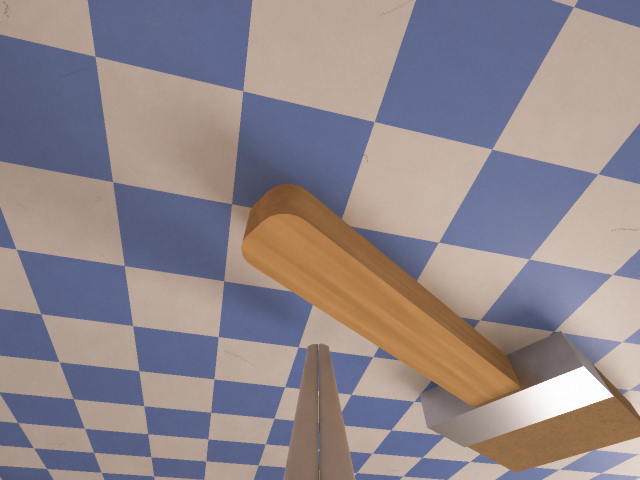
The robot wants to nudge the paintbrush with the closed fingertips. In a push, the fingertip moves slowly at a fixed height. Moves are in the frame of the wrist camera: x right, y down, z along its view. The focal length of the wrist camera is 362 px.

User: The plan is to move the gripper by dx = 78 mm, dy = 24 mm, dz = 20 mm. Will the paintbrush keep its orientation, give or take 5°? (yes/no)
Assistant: yes
